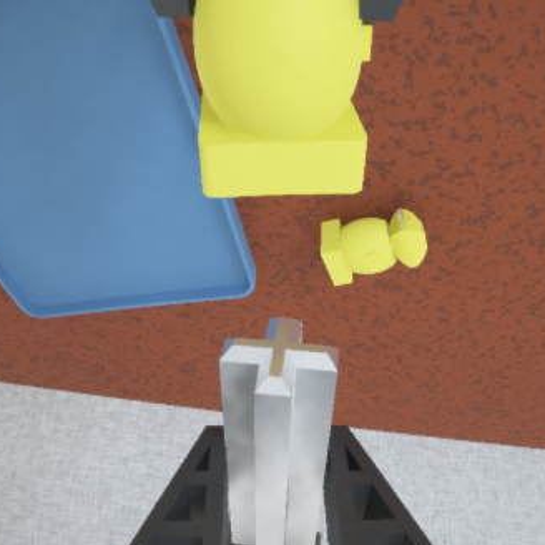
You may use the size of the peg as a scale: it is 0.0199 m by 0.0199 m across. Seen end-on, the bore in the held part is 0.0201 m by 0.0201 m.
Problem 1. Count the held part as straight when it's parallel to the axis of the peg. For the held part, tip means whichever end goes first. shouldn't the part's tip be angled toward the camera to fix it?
yes
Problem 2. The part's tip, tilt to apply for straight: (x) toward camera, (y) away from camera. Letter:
x
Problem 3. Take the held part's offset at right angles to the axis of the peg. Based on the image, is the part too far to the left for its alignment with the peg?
Yes
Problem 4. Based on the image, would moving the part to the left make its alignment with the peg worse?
Yes
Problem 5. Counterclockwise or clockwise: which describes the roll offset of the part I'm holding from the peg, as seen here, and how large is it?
Counterclockwise, 10°.
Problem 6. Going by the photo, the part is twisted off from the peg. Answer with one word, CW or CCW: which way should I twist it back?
CW
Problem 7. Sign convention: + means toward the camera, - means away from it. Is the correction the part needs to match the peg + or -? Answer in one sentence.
The correction is +.
